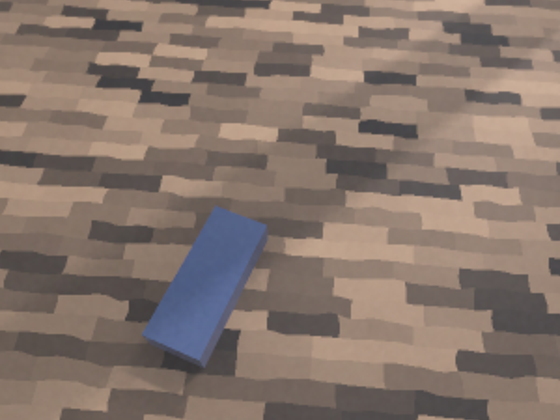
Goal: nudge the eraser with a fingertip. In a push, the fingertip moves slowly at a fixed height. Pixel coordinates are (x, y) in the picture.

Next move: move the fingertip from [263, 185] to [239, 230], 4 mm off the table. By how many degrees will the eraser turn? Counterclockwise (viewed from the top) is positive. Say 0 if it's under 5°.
0
